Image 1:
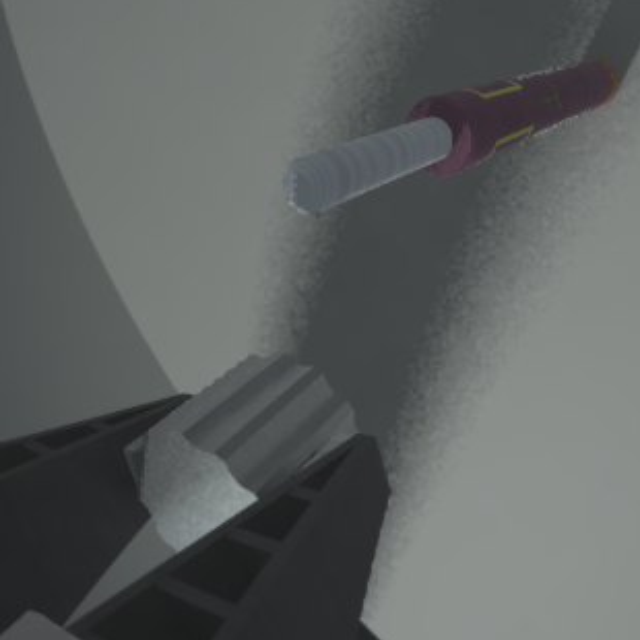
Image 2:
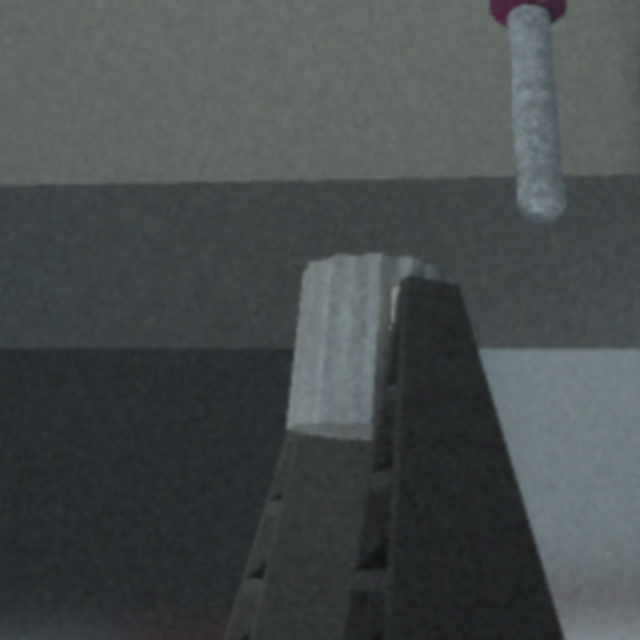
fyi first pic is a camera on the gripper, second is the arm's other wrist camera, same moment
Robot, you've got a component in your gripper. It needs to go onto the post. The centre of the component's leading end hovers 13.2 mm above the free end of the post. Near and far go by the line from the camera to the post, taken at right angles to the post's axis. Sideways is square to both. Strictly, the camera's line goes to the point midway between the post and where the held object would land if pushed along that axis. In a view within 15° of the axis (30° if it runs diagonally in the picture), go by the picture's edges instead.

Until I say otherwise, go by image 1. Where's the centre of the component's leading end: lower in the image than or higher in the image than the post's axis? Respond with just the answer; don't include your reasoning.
Lower
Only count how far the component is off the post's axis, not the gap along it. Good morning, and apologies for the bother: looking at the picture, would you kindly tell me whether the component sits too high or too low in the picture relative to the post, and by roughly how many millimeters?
Too low, by 25.1 mm
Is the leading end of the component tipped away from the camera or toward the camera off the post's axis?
Away
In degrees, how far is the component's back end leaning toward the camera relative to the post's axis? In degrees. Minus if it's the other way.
3
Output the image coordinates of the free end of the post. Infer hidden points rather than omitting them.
x=297, y=189
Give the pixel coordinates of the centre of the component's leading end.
x=296, y=429
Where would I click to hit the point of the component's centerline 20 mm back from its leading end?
x=206, y=518
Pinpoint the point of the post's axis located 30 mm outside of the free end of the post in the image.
x=128, y=257
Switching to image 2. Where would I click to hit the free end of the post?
x=542, y=217
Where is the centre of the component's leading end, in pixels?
x=378, y=275
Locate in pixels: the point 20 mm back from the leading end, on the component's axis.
x=368, y=430
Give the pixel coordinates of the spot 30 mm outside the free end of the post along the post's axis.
x=555, y=420
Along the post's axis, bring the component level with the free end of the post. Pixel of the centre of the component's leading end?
x=382, y=189
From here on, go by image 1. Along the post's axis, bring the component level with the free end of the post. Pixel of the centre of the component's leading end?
x=349, y=383
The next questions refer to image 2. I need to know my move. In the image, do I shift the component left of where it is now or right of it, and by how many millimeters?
Right of it, 24.7 mm
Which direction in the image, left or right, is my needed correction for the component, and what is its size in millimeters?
Right, 24.7 mm
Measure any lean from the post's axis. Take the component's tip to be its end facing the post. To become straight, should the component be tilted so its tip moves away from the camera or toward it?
It should be tilted so its tip moves away from the camera.
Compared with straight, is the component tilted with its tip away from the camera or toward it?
It's tilted with its tip toward the camera.
